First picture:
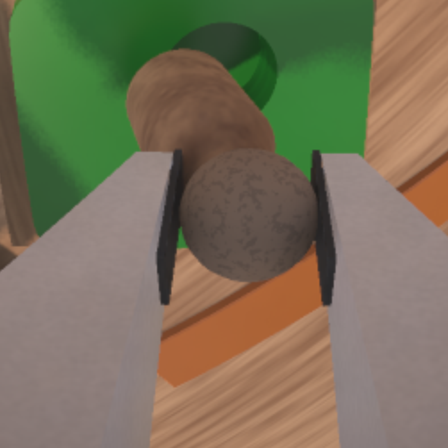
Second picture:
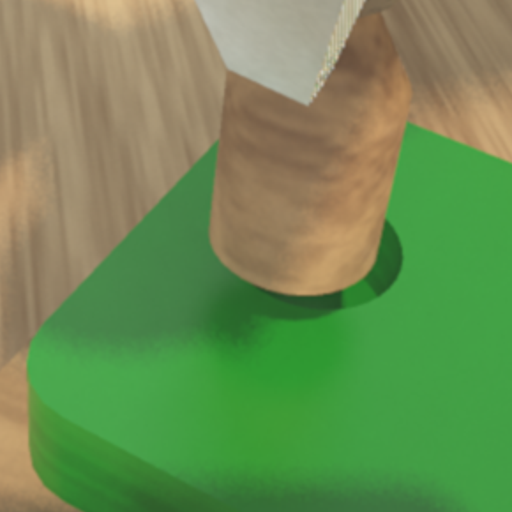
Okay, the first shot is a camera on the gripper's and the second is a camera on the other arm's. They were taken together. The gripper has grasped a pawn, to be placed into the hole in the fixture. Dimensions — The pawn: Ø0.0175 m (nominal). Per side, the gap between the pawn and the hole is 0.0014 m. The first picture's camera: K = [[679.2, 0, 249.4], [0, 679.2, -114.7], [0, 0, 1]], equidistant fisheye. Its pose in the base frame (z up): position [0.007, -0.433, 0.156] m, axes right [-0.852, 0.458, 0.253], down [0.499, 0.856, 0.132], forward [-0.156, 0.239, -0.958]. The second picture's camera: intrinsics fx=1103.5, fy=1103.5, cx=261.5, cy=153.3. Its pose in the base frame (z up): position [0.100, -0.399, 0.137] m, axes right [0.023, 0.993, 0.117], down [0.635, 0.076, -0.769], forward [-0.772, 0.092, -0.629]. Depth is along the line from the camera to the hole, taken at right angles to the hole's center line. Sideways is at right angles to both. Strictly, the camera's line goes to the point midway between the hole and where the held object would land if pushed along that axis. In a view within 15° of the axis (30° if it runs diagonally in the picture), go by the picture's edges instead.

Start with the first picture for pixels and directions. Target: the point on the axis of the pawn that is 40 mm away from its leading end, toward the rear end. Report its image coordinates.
(263, 238)
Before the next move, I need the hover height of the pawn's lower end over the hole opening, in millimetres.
6.9 mm
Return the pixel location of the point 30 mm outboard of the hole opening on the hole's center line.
(269, 166)
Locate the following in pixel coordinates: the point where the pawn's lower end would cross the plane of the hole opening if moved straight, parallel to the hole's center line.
(173, 82)
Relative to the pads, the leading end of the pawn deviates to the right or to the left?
Left
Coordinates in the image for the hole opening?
(220, 78)
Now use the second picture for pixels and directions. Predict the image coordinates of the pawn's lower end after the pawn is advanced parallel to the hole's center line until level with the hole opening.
(284, 286)
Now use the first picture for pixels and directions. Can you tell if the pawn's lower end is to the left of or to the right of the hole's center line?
Left
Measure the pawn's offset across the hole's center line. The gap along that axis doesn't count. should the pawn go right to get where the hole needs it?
yes
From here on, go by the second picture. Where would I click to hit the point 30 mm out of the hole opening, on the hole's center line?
(360, 18)
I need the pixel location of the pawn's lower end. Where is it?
(292, 240)
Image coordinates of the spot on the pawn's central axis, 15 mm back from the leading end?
(312, 121)
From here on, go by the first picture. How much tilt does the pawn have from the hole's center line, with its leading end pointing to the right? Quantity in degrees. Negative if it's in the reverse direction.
-4
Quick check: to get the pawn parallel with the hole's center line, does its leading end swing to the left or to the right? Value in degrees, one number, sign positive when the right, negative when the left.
4
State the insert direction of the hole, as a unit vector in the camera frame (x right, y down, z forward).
[-0.25, -0.13, 0.96]
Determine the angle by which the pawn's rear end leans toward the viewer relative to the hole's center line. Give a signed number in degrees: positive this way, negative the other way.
1
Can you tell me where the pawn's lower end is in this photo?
(180, 99)
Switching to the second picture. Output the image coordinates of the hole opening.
(314, 243)
